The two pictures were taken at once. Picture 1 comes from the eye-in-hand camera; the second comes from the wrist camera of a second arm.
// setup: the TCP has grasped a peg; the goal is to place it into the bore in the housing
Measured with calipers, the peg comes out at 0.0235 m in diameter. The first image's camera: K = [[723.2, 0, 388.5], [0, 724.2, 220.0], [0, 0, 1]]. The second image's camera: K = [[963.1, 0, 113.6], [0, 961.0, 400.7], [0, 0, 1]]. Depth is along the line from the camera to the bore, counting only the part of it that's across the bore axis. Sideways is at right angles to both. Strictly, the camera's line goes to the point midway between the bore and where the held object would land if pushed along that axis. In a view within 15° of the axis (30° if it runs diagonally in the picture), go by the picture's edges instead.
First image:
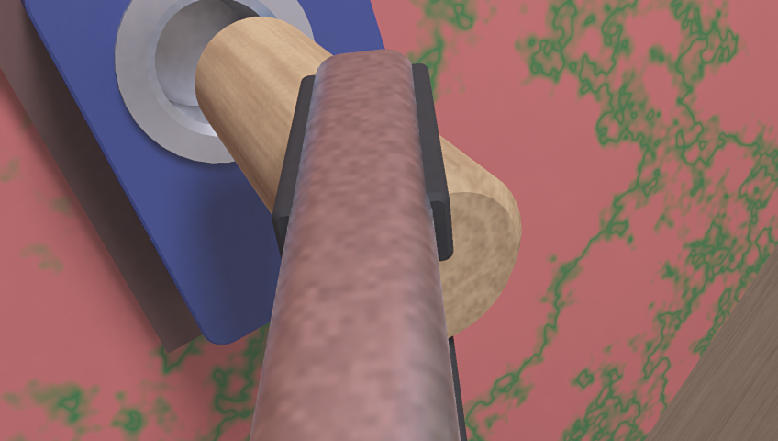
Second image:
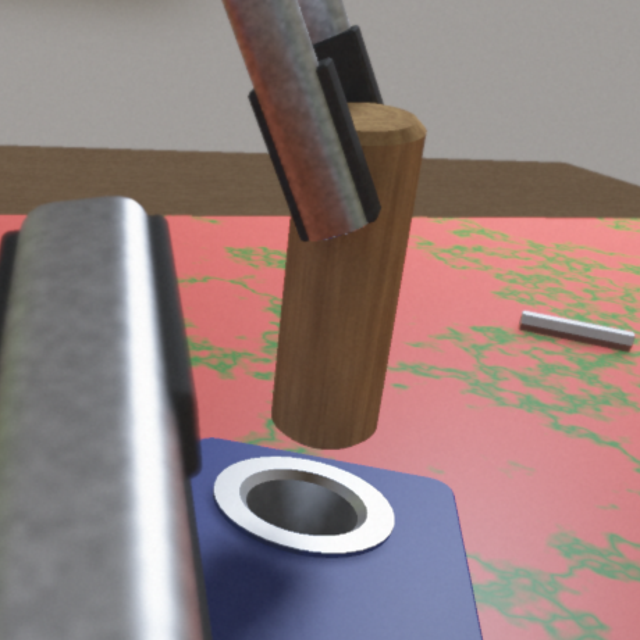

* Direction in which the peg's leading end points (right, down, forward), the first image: [-0.44, -0.46, 0.78]
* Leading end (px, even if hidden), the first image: (256, 78)
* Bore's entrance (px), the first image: (222, 64)
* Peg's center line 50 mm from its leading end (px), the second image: (350, 215)
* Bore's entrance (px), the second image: (303, 500)
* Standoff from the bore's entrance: 20.2 mm
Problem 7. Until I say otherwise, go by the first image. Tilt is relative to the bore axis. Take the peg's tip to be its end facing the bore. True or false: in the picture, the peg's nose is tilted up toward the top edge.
True
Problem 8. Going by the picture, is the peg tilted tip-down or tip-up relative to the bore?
tip-up
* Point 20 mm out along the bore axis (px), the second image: (318, 425)
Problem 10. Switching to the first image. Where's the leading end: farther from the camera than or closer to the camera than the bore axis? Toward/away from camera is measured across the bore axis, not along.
Farther
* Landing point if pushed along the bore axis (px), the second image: (306, 501)
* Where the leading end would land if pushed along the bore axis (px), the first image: (226, 63)
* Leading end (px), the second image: (322, 425)
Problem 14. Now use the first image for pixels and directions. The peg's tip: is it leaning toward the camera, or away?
toward
